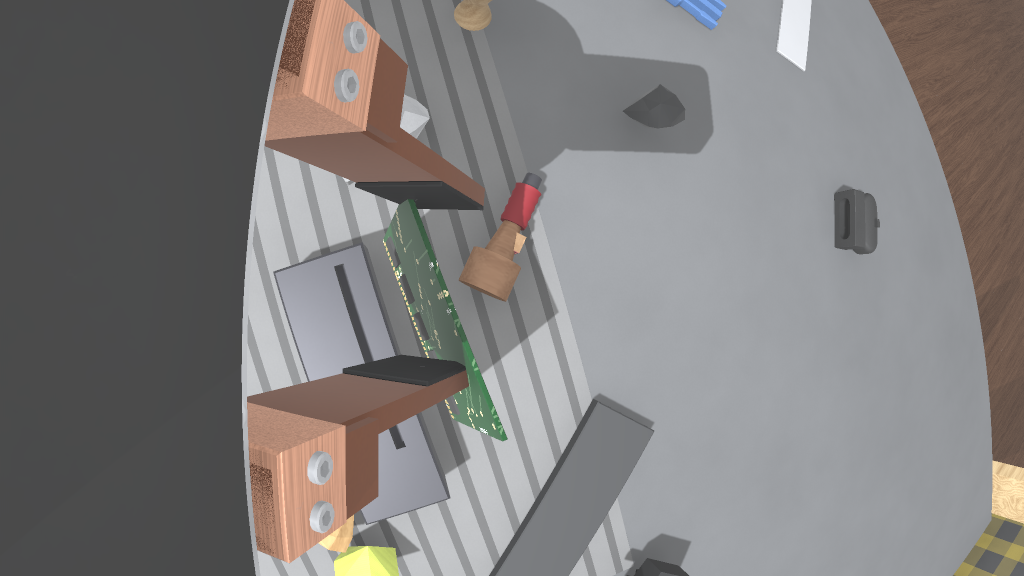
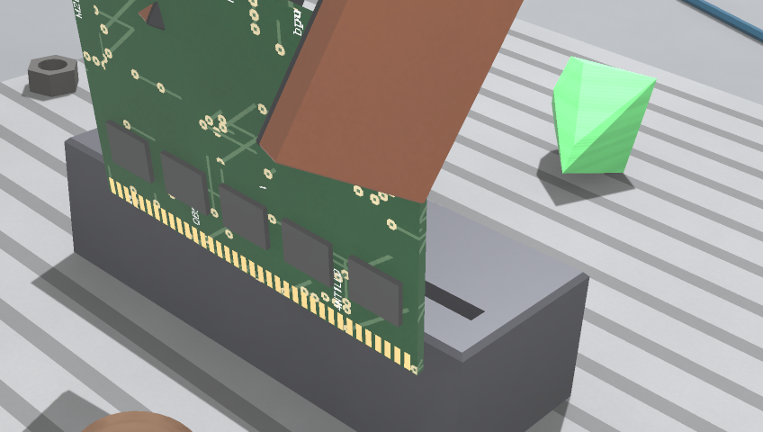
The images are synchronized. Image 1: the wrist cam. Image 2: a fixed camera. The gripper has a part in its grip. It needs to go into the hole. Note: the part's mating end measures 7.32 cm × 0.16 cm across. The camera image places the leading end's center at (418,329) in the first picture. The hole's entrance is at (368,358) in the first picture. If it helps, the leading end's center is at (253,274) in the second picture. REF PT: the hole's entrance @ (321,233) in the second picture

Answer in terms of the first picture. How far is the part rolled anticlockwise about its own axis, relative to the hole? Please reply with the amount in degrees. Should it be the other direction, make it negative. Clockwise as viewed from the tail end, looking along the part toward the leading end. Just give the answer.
3
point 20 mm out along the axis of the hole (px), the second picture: (323,138)
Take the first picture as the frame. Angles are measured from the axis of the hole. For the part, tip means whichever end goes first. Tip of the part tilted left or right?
Left
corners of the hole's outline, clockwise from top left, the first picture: (333,266), (343,263), (405,446), (396,449)
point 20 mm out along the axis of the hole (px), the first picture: (364,366)
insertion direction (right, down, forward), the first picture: [-0.21, 0.01, 0.98]
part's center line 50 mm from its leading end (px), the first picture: (447,318)
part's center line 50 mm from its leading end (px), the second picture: (228,27)
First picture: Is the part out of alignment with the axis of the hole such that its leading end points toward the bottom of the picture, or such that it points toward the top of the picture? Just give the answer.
down
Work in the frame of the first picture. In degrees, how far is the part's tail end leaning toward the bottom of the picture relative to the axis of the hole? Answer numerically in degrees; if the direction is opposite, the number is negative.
-8
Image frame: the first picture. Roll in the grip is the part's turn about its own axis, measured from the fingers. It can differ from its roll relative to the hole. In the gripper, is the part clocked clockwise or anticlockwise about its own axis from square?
anticlockwise
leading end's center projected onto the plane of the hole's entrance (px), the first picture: (418,329)
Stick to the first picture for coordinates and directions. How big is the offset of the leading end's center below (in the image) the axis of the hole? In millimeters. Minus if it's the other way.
-11.4
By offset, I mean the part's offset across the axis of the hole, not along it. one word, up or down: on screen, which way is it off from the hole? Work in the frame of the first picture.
up
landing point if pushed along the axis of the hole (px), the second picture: (253,288)
